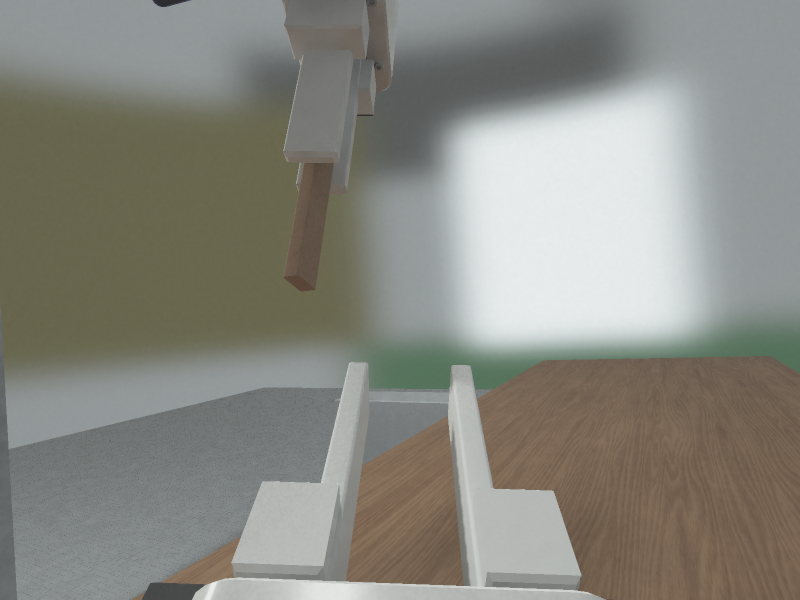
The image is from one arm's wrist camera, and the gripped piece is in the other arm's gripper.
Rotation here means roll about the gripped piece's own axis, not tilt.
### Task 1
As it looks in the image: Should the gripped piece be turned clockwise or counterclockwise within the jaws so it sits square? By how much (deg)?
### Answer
17° clockwise
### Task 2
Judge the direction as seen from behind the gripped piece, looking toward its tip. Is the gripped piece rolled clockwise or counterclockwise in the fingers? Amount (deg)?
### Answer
17° clockwise
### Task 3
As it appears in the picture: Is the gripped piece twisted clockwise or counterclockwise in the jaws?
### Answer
Counterclockwise
